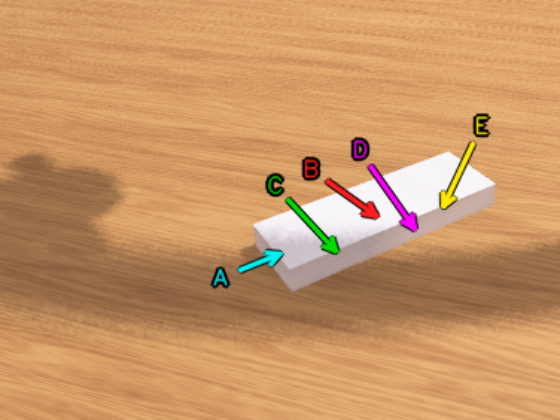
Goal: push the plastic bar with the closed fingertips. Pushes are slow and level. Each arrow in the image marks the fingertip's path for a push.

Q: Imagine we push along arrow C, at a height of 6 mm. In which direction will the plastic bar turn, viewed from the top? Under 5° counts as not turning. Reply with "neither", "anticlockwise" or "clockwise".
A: anticlockwise
